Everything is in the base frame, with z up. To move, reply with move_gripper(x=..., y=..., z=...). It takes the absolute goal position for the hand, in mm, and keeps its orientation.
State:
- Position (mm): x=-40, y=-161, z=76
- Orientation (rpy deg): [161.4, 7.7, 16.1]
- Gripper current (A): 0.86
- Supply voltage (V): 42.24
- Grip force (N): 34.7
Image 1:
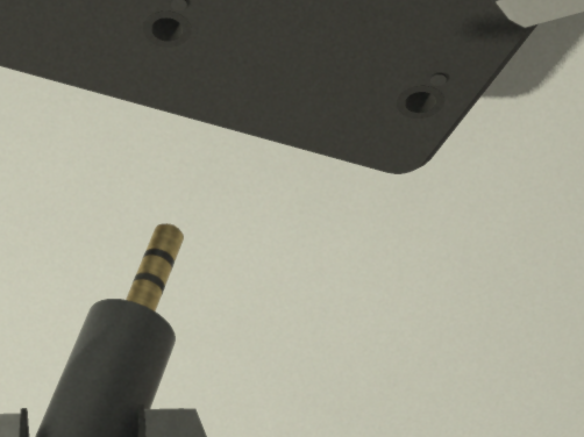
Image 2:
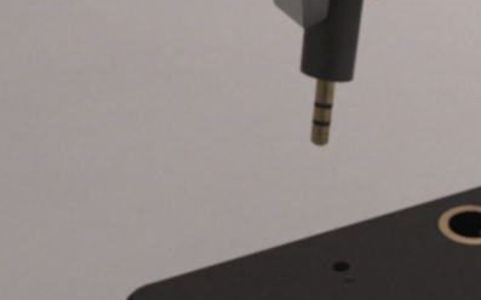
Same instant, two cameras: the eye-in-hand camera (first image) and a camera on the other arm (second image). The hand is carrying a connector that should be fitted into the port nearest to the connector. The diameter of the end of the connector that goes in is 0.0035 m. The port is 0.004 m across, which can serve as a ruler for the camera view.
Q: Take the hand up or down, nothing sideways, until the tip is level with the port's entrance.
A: move_gripper(x=-40, y=-161, z=44)
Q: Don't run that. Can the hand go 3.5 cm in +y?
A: move_gripper(x=-40, y=-126, z=76)
